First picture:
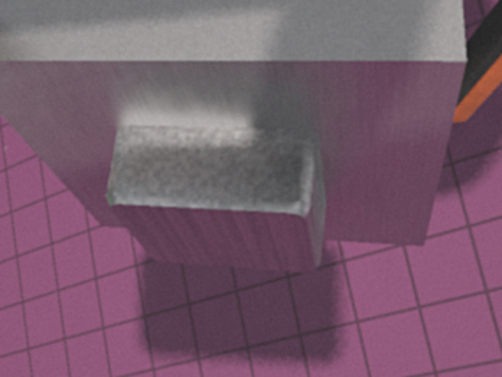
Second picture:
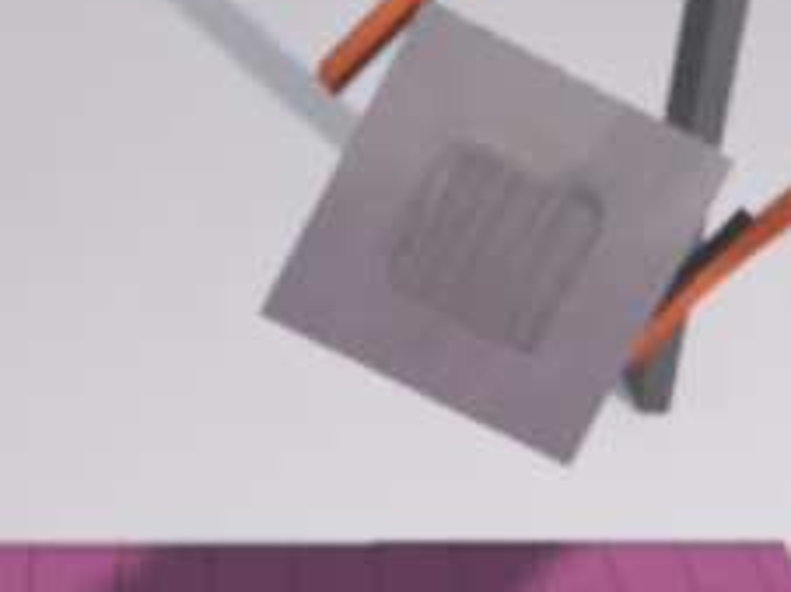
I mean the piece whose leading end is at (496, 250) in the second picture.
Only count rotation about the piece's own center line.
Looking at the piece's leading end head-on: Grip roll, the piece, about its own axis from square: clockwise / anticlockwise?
anticlockwise
